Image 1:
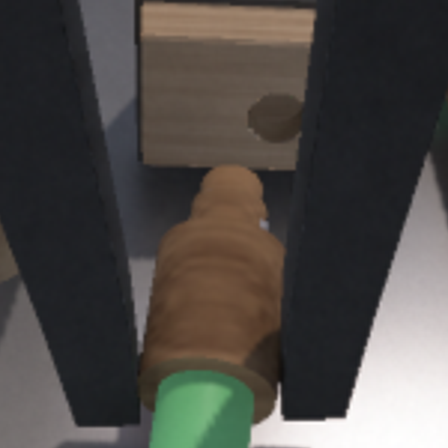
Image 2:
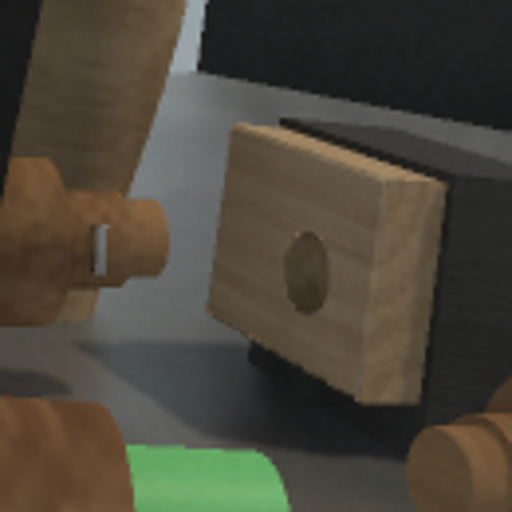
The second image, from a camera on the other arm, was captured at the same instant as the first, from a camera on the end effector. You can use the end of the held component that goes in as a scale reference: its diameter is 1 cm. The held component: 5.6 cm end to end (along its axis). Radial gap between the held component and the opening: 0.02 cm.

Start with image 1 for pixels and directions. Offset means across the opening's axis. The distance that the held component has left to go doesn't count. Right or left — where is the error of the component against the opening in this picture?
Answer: Left

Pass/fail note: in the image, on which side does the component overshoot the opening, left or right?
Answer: Left

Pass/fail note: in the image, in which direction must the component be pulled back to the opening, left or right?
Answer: Right

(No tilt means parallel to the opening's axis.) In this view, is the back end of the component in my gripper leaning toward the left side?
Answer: Yes

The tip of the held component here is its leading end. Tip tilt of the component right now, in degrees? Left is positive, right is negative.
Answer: -6°

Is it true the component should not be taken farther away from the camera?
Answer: No

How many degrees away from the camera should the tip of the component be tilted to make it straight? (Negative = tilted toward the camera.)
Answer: 5°

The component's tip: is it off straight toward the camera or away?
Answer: Toward, by 5°.

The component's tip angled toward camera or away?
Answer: toward
